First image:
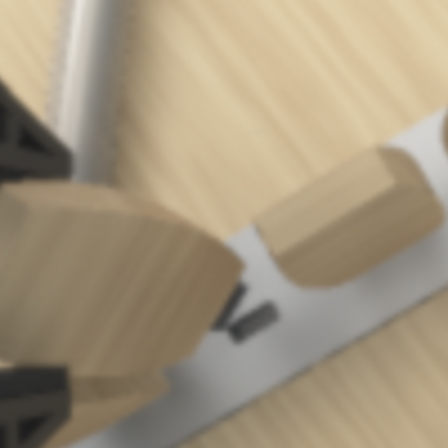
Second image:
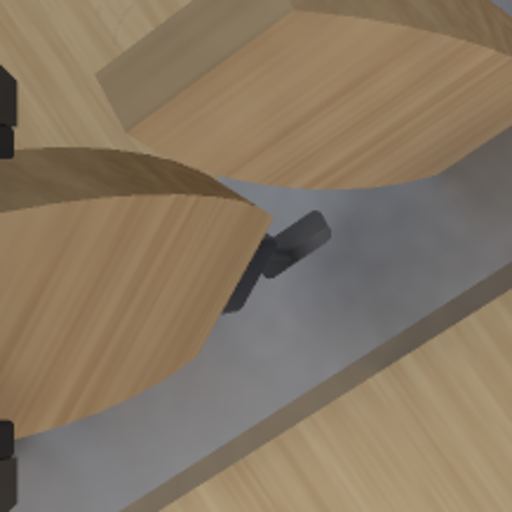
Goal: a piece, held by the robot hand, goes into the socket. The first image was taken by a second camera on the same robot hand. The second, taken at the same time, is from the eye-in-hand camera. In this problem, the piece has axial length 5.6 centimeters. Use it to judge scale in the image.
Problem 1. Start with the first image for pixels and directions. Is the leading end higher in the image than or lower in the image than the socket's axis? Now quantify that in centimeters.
higher, 0.23 cm
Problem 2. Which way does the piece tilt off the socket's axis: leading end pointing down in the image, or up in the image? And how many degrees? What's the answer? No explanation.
down, 2°
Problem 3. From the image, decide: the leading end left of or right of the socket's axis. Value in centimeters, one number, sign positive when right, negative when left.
-0.08
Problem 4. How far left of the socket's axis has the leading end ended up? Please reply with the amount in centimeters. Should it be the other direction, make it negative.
0.08
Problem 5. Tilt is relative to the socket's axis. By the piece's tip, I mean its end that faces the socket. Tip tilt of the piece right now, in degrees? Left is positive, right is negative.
-7°
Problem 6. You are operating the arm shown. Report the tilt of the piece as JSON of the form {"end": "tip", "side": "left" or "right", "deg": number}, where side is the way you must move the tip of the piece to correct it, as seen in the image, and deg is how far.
{"end": "tip", "side": "left", "deg": 7}
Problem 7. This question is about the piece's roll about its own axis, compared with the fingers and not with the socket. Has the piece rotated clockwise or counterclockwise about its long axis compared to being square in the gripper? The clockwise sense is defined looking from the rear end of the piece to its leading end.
clockwise
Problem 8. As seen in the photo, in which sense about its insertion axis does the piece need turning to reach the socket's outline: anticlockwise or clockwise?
clockwise
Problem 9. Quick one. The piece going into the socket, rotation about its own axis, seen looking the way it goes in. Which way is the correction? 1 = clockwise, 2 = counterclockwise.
1
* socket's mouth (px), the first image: [253, 322]
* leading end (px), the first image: [229, 305]
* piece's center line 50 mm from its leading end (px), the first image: [20, 271]
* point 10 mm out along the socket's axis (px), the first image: [234, 322]
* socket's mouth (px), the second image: [292, 244]
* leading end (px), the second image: [248, 269]
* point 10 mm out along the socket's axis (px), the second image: [238, 243]
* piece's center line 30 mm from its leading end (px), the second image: [79, 290]
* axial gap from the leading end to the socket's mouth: 0.98 cm
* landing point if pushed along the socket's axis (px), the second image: [300, 269]
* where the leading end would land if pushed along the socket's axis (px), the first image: [247, 306]
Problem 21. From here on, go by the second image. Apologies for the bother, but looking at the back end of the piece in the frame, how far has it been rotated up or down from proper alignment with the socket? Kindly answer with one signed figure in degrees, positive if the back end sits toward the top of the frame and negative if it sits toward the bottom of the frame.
-2°
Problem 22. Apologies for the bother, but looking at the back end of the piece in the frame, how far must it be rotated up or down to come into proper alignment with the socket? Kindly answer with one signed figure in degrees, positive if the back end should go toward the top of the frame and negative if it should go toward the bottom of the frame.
+2°
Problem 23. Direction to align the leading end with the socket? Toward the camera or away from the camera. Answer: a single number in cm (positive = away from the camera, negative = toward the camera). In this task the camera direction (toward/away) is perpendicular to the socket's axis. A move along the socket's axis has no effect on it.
0.09
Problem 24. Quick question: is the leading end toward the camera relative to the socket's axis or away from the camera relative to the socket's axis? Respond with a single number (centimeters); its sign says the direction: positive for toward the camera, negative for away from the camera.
0.09
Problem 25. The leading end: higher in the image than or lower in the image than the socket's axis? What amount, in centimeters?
lower, 0.23 cm
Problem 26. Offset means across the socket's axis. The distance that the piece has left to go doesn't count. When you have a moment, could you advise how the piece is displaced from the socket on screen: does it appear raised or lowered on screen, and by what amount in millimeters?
Lowered, 2.3 mm
